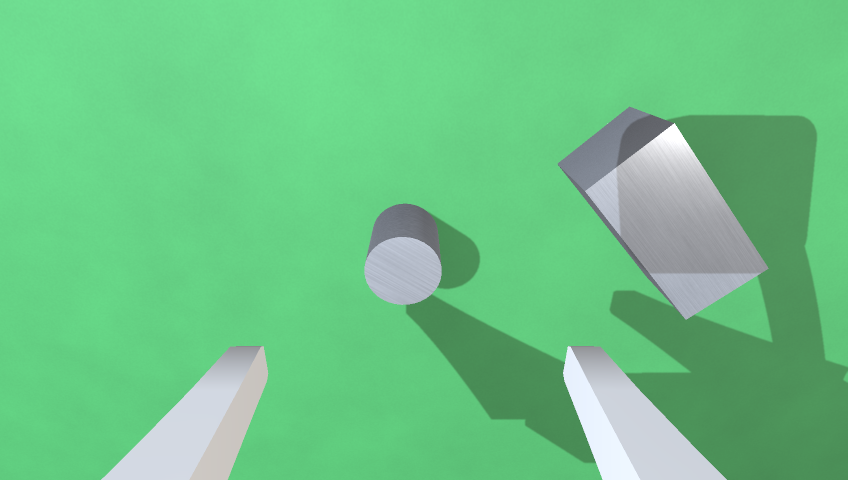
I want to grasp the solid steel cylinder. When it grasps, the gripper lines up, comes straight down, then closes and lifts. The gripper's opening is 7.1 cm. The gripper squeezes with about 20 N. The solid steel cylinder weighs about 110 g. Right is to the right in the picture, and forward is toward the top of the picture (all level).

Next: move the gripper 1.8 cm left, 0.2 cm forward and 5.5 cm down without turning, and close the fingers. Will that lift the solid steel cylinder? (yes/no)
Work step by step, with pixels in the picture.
Open fingertips: (261, 248) and (468, 249)
Their height above the table: 1.4 cm
Way in: clear.
The fingers overlap it by 1.5 cm from their tips.
Width at the pads: 2.3 cm
Once gripped, the pads press on it head-on.
Weight: about 110 g
Center of mass: (404, 251), 0.1 cm horizontally from the middle of where it's gripped
The pads can hold that.
Answer: yes

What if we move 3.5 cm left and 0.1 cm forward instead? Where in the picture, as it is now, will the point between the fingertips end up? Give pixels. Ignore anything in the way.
(269, 358)

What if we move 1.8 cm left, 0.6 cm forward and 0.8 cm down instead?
(344, 319)
